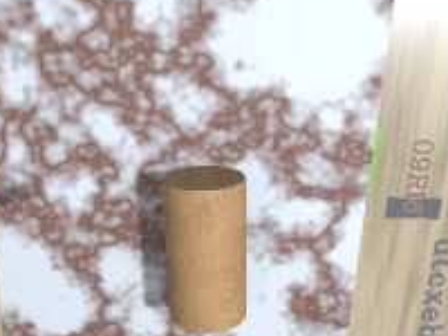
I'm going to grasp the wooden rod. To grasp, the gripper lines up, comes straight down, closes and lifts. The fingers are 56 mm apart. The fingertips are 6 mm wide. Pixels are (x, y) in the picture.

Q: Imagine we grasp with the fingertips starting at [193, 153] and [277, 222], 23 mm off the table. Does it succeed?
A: No
